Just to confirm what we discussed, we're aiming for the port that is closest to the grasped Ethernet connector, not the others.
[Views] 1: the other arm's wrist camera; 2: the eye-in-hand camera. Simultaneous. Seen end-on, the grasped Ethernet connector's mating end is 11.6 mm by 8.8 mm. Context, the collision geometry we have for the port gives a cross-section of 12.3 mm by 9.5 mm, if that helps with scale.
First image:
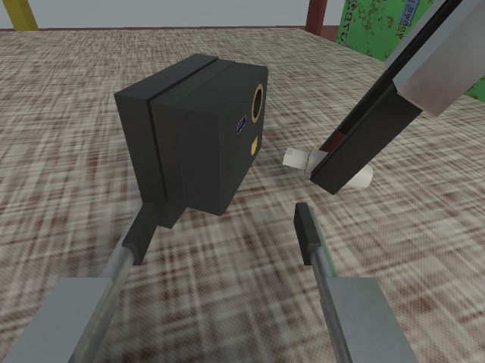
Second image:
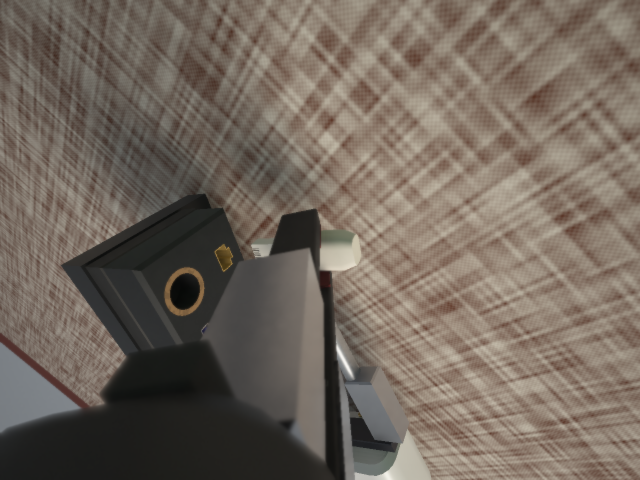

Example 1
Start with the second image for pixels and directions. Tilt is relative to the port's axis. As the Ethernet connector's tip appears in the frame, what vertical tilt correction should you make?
Tip tilted up
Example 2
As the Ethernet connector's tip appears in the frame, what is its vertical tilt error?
Tip tilted down
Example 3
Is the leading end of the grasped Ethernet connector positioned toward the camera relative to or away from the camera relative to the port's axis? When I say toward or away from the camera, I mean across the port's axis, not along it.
Away
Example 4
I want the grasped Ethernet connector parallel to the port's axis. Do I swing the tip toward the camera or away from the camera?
Away
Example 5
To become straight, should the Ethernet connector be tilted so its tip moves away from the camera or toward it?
It should be tilted so its tip moves away from the camera.
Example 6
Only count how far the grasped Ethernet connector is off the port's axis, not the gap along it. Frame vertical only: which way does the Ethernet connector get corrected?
Toward the bottom
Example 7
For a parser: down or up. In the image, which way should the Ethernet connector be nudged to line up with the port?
down
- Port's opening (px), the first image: [254, 145]
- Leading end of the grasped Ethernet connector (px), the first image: [284, 155]
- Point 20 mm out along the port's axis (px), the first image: [283, 151]
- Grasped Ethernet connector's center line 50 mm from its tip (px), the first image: [363, 175]
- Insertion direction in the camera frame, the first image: [-0.95, -0.23, 0.23]
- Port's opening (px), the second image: [223, 257]
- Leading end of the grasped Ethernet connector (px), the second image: [257, 251]
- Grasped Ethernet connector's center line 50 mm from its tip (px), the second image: [349, 249]
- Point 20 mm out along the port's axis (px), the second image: [253, 258]
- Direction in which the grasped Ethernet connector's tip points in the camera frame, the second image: [-0.91, 0.03, 0.41]
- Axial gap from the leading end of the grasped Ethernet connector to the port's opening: 20.7 mm
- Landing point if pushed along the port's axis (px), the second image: [226, 251]
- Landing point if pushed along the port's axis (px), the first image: [254, 149]
